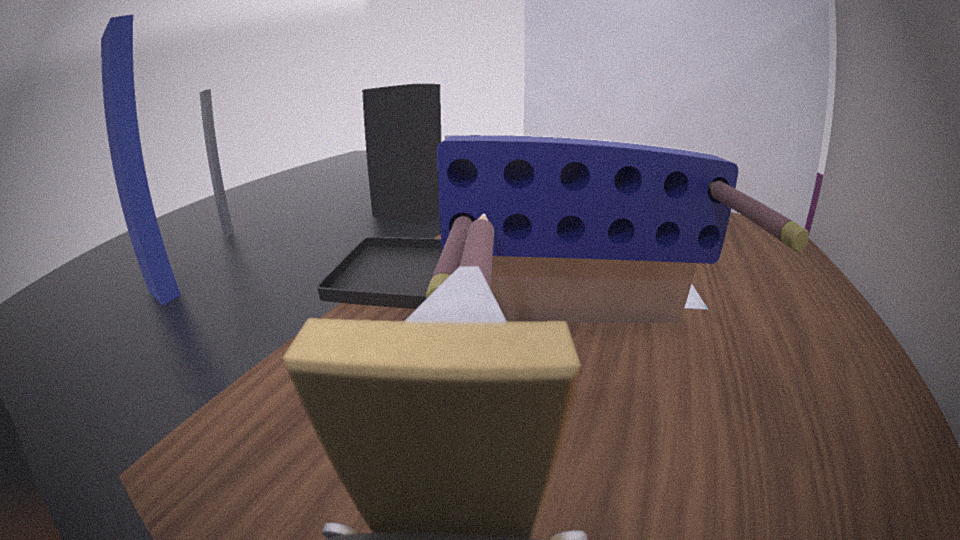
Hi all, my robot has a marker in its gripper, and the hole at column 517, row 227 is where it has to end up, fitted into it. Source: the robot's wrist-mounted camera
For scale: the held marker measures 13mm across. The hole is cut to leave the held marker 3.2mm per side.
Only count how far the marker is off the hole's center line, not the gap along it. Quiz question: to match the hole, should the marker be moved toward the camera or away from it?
Away from it
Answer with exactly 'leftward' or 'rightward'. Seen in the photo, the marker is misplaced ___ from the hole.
leftward
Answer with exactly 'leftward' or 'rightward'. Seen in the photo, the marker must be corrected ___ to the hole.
rightward
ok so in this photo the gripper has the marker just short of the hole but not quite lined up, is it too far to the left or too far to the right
too far to the left
